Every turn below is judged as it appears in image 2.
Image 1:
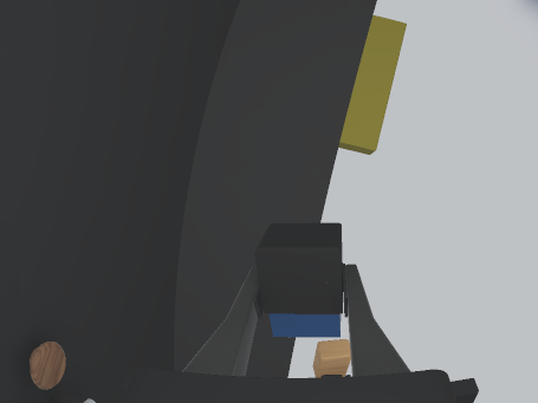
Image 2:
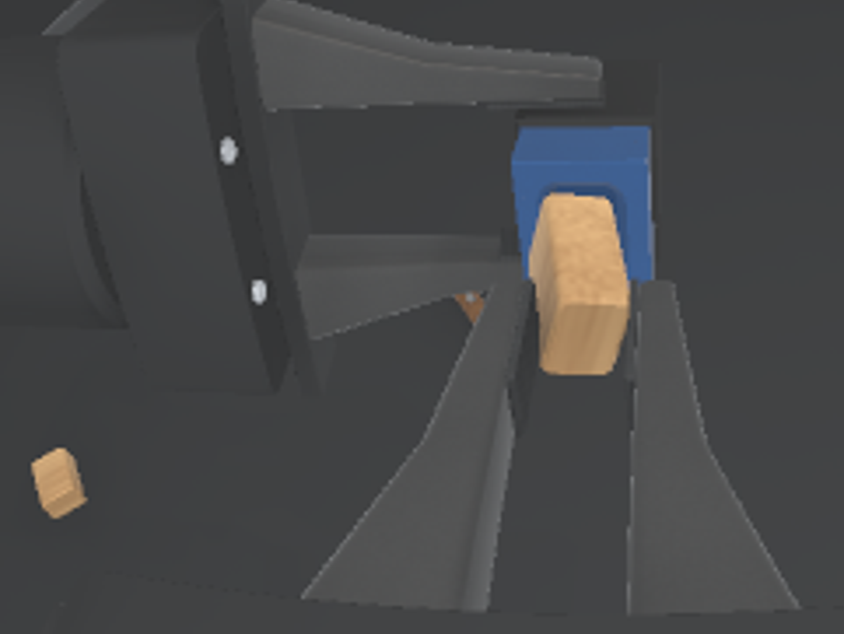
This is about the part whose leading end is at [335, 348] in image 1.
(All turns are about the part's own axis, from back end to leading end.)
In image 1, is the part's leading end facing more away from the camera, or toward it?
Toward

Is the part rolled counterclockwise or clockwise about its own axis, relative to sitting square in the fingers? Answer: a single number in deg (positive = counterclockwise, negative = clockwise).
-17.3
